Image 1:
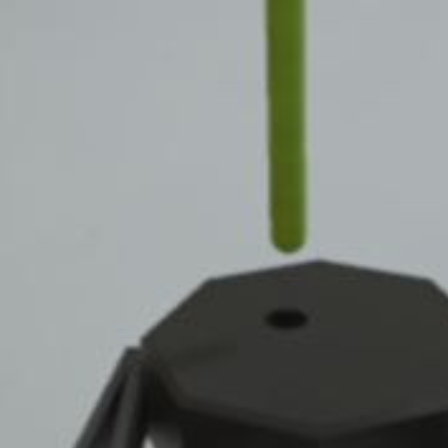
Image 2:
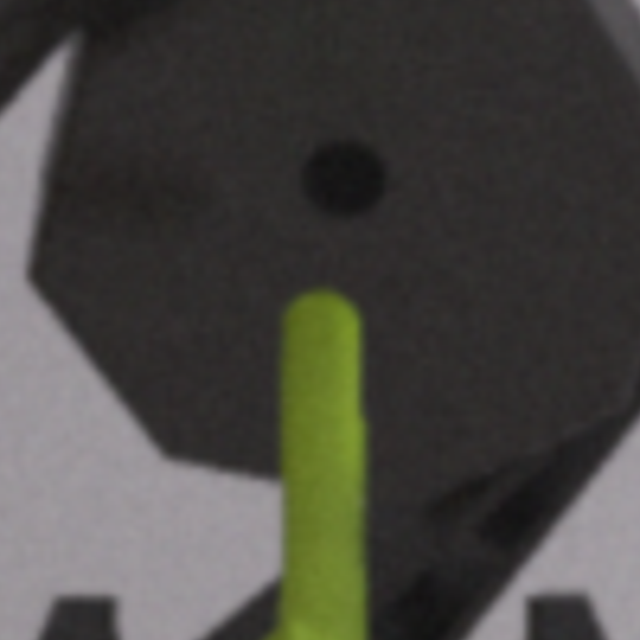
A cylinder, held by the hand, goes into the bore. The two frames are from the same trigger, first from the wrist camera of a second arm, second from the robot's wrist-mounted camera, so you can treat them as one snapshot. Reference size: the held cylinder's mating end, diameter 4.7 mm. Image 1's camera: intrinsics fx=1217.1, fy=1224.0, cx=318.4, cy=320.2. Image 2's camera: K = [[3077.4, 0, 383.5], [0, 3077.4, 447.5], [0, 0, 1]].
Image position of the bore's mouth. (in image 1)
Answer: (286,319)

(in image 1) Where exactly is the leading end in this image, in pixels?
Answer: (288,252)

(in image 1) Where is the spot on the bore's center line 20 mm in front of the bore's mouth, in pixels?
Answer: (284,175)

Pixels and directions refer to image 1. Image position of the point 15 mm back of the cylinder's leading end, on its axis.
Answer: (286,137)

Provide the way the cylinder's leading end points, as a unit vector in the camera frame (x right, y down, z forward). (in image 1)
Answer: [0.00, 0.88, 0.47]

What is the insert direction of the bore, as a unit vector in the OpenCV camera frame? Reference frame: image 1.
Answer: [0.00, 0.88, 0.47]

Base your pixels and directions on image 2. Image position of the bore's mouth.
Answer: (343,179)

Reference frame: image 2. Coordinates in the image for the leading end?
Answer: (320,308)

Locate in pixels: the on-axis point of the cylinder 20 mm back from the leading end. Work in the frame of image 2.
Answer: (321,497)

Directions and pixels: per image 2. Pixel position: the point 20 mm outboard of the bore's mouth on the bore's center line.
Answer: (346,349)

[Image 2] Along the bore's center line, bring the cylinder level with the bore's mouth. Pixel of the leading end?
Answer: (320,216)

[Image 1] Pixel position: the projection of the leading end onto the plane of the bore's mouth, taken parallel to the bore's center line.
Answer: (289,331)

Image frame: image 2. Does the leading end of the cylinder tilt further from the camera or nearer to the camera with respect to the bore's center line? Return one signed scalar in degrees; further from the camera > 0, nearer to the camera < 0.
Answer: 0

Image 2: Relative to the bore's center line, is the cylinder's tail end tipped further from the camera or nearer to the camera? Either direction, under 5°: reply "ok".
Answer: ok

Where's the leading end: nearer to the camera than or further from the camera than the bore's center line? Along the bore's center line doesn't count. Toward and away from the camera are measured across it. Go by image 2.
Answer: further

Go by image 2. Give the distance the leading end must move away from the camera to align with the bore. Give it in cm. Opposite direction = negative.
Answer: -0.29

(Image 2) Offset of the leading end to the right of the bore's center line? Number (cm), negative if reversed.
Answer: -0.16

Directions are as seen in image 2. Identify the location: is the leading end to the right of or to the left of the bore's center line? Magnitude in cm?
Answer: left, 0.16 cm
